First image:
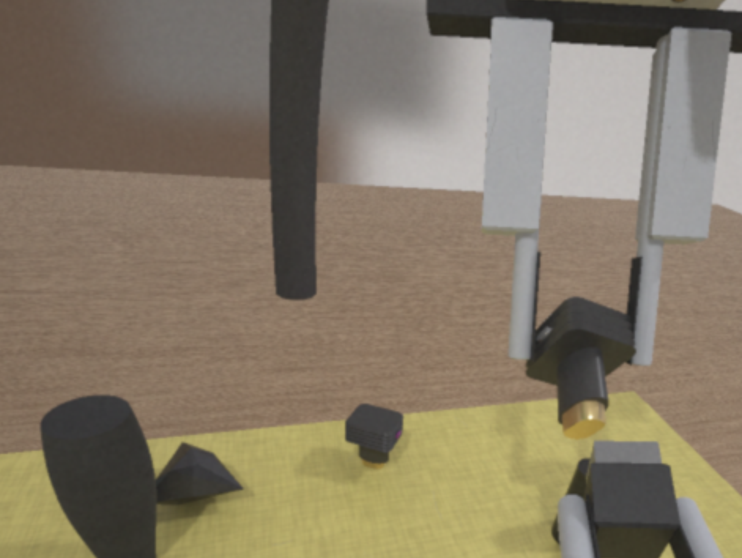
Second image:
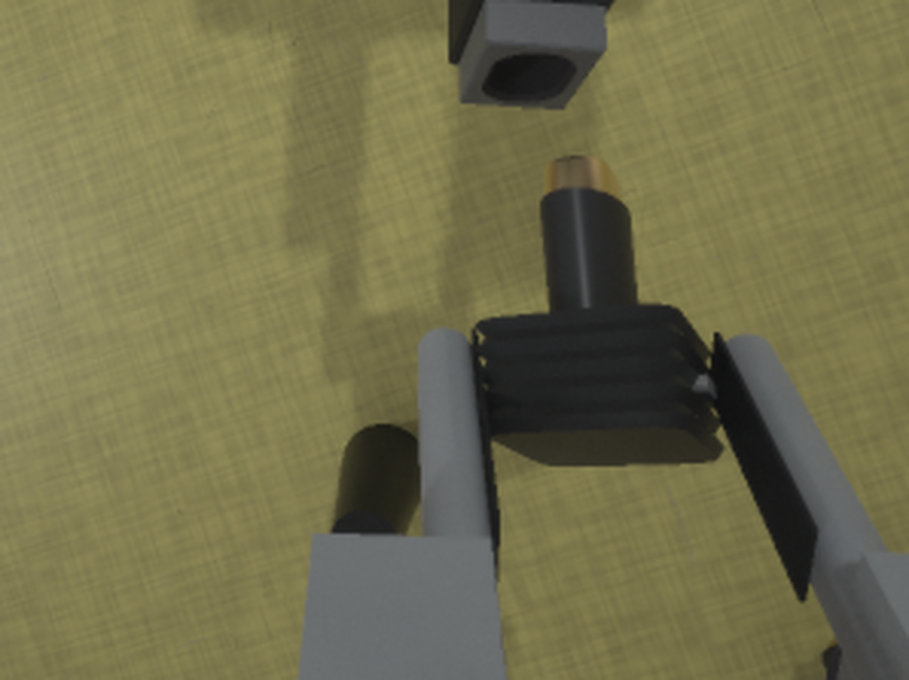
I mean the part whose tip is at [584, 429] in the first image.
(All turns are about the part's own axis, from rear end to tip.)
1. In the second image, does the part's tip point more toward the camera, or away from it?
away

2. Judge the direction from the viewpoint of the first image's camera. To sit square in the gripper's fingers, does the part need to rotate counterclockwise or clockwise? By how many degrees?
counterclockwise, 24°
